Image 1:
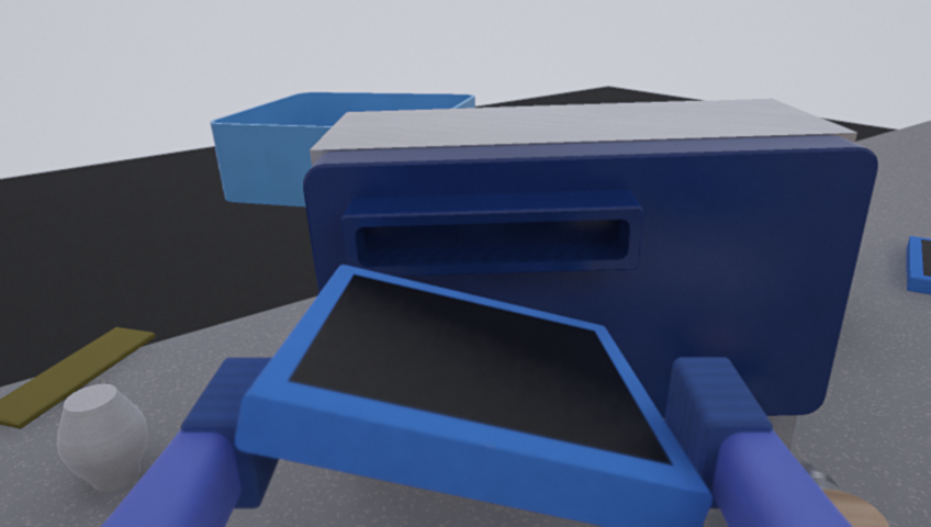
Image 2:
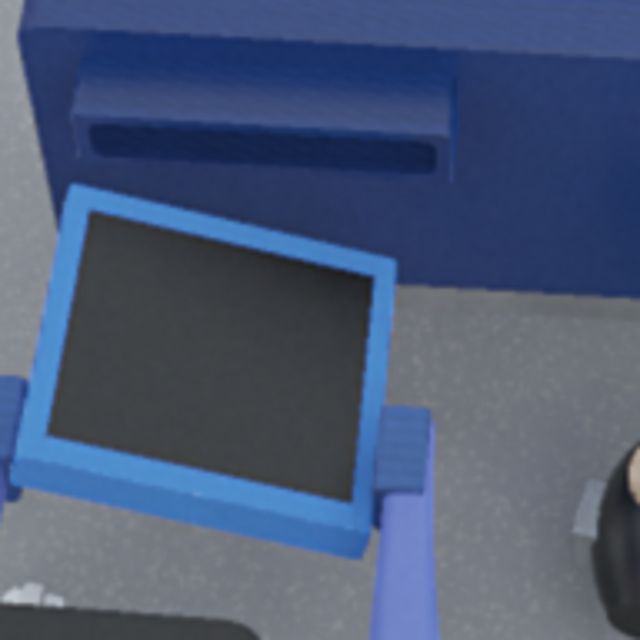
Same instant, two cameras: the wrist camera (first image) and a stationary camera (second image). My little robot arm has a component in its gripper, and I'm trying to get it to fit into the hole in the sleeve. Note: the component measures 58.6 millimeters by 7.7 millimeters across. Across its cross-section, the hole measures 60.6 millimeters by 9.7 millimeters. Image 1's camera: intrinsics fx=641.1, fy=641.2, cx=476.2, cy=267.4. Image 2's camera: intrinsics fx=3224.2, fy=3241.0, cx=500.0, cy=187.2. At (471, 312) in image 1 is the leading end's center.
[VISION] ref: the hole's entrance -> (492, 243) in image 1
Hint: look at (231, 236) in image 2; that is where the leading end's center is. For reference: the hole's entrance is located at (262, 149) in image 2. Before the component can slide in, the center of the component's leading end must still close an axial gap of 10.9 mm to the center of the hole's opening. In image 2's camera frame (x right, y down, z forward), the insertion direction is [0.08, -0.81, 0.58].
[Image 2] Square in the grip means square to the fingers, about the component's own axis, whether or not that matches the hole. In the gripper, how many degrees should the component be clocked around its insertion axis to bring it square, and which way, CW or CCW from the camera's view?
14.3° CCW
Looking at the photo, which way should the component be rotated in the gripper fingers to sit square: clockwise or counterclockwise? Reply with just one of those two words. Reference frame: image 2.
counterclockwise
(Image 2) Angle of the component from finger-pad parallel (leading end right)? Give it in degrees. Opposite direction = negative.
-1.4
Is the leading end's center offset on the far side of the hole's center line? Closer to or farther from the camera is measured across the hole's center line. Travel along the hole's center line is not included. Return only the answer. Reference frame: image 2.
yes
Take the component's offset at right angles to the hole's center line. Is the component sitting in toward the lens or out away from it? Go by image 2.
out
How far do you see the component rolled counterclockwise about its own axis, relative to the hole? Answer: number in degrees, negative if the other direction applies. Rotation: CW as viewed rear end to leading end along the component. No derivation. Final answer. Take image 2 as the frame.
-16.2
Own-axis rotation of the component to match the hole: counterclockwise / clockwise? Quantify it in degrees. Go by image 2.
counterclockwise, 16.2 degrees
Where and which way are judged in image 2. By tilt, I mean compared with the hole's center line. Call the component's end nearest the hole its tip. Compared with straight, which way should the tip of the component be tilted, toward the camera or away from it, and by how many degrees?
Toward the camera, 9.7°
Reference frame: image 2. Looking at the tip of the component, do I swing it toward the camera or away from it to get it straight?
Toward
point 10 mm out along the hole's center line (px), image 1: (493, 261)
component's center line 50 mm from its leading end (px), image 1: (476, 427)
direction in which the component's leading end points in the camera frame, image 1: [-0.02, -0.25, 0.97]
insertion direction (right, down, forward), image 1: [0.00, -0.41, 0.91]
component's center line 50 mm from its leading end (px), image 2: (198, 456)
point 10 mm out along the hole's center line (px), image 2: (256, 196)
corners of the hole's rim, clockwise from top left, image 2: (86, 122), (436, 142), (437, 175), (93, 156)
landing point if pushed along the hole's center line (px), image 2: (239, 185)
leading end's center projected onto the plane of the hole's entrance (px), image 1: (471, 289)
